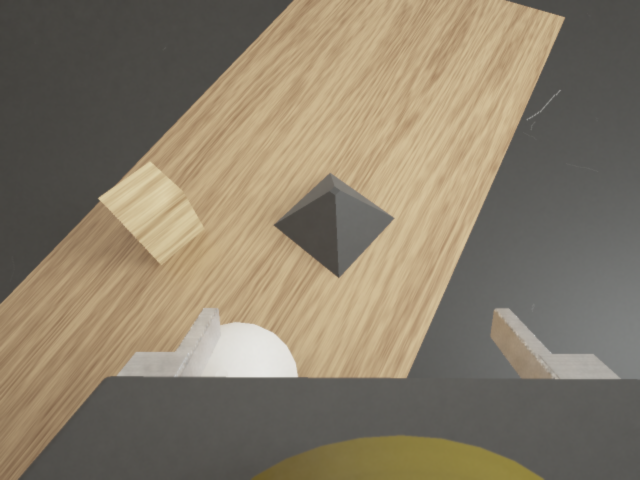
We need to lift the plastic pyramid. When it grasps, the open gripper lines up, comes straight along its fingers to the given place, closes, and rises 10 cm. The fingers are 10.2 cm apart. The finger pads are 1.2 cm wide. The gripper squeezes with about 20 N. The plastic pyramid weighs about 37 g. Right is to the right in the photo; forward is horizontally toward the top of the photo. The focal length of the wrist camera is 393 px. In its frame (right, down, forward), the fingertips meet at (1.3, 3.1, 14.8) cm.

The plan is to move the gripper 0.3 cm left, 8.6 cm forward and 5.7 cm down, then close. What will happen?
It slips out of the fingers as they lift.

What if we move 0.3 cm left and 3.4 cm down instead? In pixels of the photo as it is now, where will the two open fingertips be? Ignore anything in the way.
(231, 342) and (456, 343)
